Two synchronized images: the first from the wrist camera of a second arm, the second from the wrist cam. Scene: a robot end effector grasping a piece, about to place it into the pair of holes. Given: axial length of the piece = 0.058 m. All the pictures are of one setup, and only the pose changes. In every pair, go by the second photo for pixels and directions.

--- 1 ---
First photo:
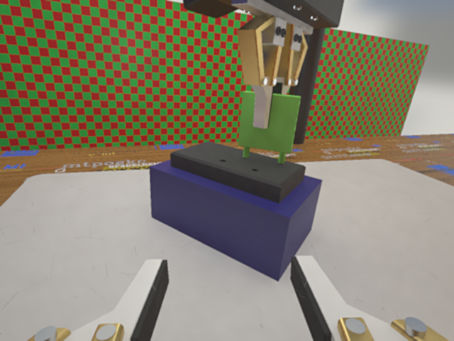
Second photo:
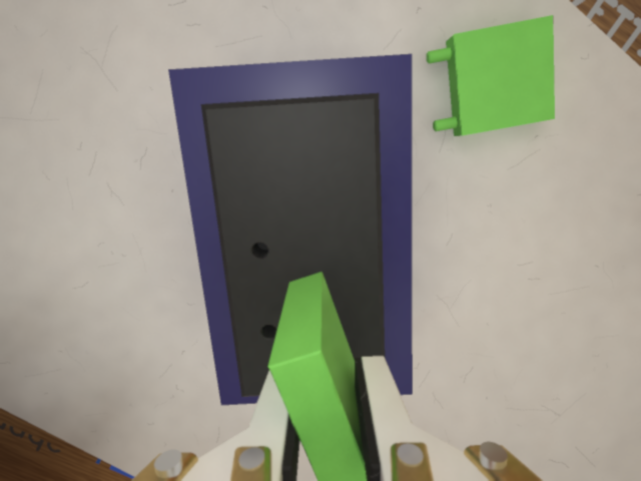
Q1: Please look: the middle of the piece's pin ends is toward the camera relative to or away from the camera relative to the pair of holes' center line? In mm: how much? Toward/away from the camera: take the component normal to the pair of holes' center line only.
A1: Away, 6 mm

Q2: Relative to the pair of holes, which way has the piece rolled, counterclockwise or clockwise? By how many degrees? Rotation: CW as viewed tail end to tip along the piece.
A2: Counterclockwise, 15.2°

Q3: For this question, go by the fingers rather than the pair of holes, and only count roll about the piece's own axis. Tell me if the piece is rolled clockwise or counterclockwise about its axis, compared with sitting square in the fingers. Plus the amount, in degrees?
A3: Counterclockwise, 17.5°

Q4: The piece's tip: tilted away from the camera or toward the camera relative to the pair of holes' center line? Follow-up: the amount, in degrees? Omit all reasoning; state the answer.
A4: 0.0°

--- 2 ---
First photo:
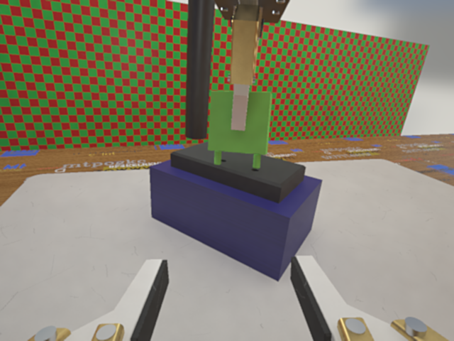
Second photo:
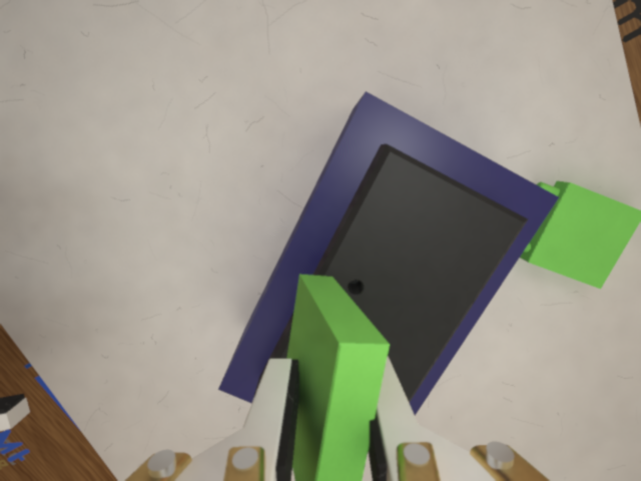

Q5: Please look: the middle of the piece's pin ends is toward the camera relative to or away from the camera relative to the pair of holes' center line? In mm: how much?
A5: Toward, 1 mm

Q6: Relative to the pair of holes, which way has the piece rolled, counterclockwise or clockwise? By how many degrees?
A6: Counterclockwise, 17.2°

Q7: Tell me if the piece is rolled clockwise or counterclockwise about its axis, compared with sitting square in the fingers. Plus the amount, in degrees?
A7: Clockwise, 10.6°

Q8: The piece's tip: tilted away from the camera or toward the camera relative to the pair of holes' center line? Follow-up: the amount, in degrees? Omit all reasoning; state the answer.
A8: Away, 2.3°

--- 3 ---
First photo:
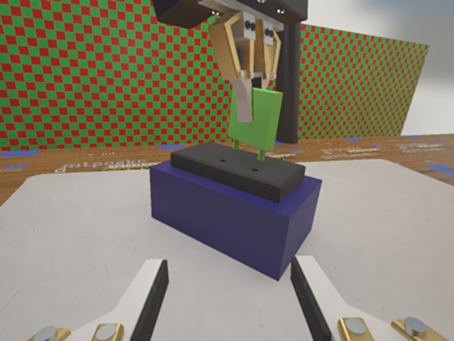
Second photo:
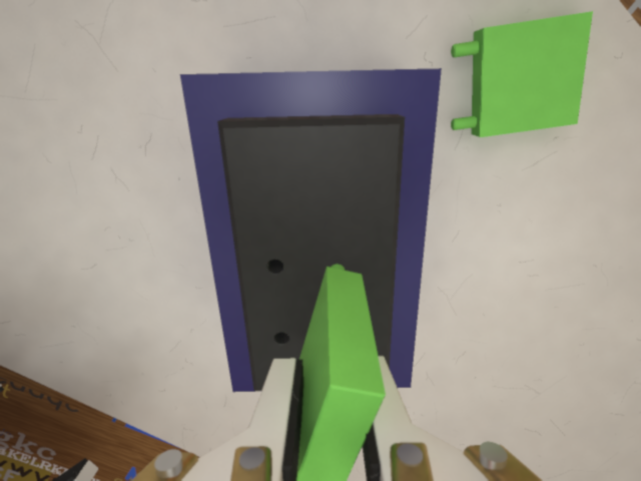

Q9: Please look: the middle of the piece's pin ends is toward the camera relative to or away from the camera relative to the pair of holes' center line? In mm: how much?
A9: Toward, 4 mm

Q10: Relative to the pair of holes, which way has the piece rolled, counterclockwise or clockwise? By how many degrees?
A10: Clockwise, 15.7°

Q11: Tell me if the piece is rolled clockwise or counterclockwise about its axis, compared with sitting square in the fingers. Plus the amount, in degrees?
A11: Clockwise, 15.7°

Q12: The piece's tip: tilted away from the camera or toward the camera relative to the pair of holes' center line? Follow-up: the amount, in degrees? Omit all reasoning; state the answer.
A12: Toward, 1.7°

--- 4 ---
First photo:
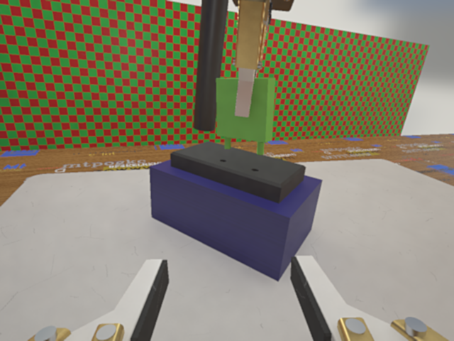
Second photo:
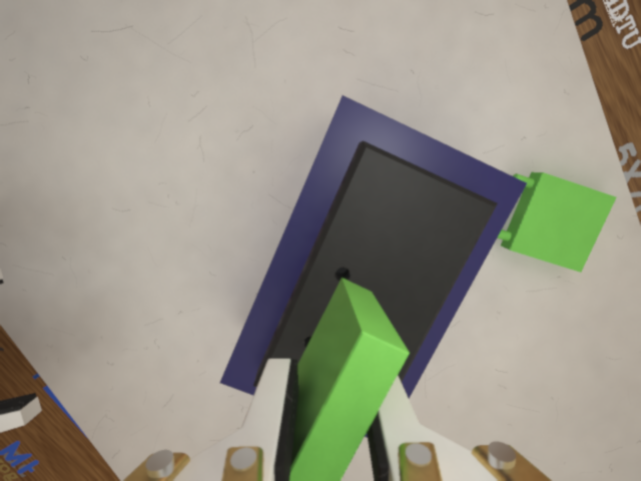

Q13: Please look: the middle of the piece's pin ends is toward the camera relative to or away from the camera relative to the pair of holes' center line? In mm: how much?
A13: Away, 3 mm

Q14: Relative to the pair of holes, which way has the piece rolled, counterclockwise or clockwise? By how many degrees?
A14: Clockwise, 2.6°

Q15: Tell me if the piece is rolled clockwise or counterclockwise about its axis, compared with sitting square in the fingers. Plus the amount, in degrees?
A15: Clockwise, 27.6°

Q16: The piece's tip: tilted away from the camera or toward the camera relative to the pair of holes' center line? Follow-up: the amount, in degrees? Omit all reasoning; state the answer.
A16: Away, 4.5°

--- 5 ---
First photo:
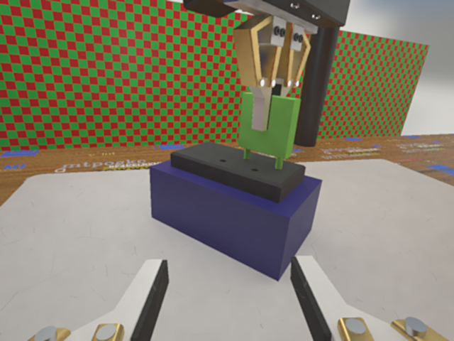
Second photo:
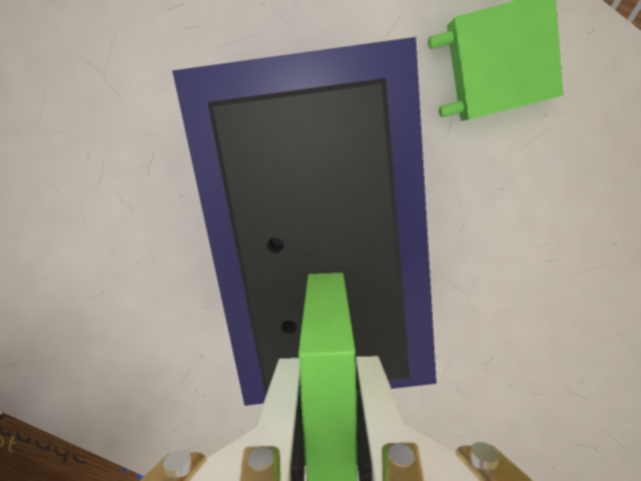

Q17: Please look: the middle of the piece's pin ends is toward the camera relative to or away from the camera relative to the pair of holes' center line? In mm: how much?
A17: Away, 11 mm

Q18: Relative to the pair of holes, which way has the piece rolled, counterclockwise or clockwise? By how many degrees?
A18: Clockwise, 5.2°

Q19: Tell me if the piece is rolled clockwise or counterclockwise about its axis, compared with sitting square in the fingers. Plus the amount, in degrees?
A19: Counterclockwise, 0.8°

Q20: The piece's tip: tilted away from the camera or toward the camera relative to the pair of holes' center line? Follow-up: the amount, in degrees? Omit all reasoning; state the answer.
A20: 0.0°

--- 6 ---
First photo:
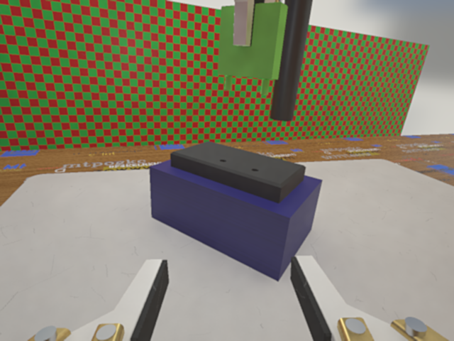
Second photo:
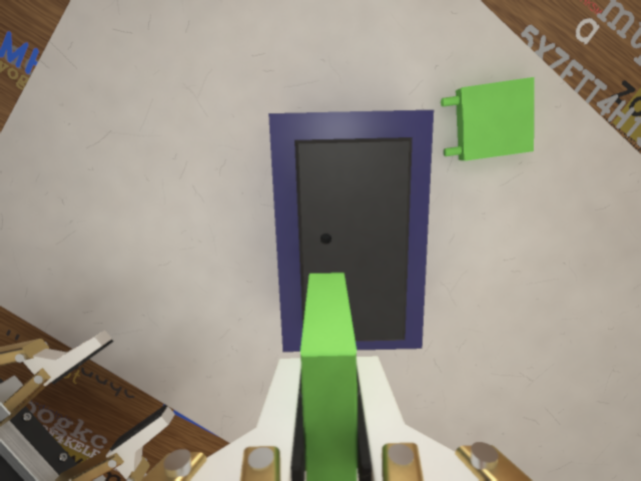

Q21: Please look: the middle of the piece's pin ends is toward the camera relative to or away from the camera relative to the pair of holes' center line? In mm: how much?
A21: 0 mm

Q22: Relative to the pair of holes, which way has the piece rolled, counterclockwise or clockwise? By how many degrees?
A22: 0.0°

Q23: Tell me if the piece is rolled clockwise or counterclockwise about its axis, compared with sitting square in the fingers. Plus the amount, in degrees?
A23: 0.0°

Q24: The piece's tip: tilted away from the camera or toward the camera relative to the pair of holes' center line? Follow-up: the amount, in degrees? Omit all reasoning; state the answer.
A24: 0.0°
